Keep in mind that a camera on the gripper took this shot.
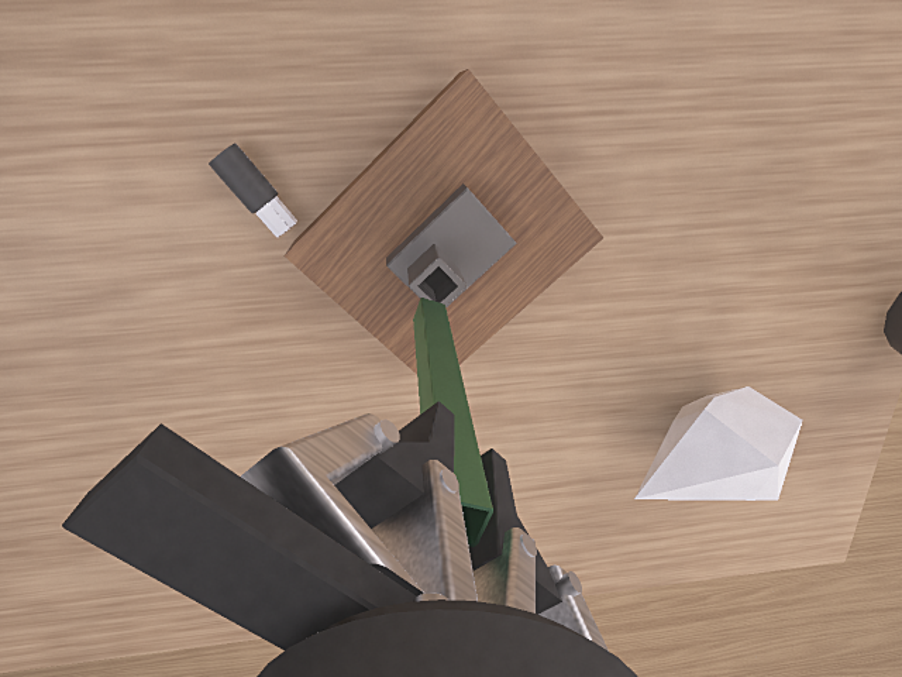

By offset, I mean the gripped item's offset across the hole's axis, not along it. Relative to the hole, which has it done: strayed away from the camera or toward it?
away
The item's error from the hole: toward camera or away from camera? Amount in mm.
Away from camera, 3.1 mm.
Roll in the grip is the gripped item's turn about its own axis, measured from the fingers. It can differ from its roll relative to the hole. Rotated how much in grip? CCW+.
+28°
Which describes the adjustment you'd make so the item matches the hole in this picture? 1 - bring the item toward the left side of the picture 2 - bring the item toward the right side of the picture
2
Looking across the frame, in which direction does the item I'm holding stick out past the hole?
To the left.
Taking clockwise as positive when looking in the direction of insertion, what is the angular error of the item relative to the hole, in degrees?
-28°
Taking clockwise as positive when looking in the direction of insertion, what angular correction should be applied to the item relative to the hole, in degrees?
28°
